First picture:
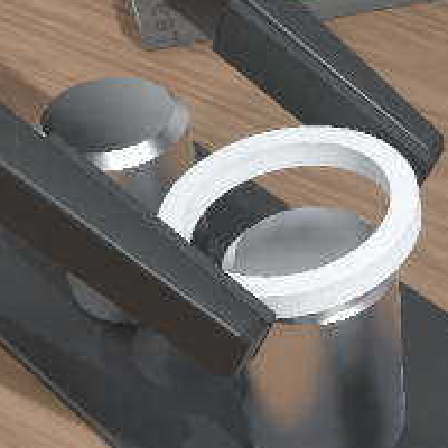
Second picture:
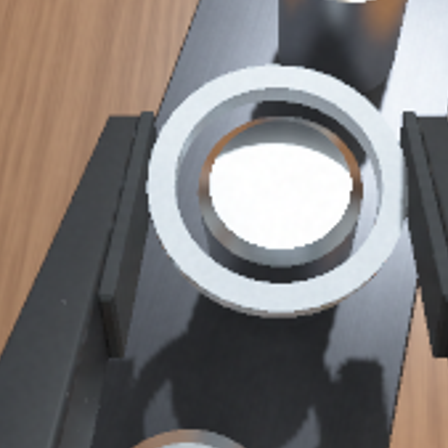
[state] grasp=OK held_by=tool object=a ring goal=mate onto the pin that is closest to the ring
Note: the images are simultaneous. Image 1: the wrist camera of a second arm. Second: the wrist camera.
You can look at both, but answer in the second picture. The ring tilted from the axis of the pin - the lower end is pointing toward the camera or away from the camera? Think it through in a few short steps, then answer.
Lower end at (277, 191)
10 mm back along its center line: (281, 166)
If it were straight, that would be at (277, 160)
The difference has a component of 5.4 px toward the camera
At about 6.63 px/mm, that's 5.4 / 6.63 = 0.8 mm
Its top leans asin(0.8 / 10) = 5° that way, so its lower end points away from the camera
Answer: Away

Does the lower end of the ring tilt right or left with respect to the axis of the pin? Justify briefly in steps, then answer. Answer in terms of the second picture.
Lower end at (277, 191)
10 mm back along its center line: (281, 166)
If it were straight, that would be at (277, 160)
The difference has a component of 4.3 px right
At about 7.4 px/mm, that's 4.3 / 7.4 = 0.6 mm
Its top leans asin(0.6 / 10) = 3° that way, so its lower end points left
Answer: Left

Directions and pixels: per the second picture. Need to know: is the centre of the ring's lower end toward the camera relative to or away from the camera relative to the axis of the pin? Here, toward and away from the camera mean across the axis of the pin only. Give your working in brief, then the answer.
The second picture: lower end at (277, 191), pin at (280, 182)
The first picture: lower end at (292, 229), pin at (308, 253)
Let g be the gap along the axis, d the offset away from the second picture's camera, and s the offset to the right in the second picture
s ≈ -0.5 mm
In the second picture it looks -1.3 mm out along the axis: 0.43 g + 0.91 d = -1.3
In the first picture it looks 3.6 mm out along the axis: 0.76 g - 0.41 d - 0.5 s = 3.6
Solving: g = 2.9 mm, d = -2.8 mm
Answer: Toward
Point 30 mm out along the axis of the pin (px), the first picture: (289, 73)
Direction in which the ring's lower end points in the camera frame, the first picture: [0.12, 0.70, 0.70]
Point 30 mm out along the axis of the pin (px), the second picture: (281, 74)
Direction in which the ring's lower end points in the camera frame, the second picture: [-0.06, 0.40, 0.92]
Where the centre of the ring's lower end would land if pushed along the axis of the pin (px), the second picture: (277, 199)
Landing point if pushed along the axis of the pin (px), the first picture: (294, 245)
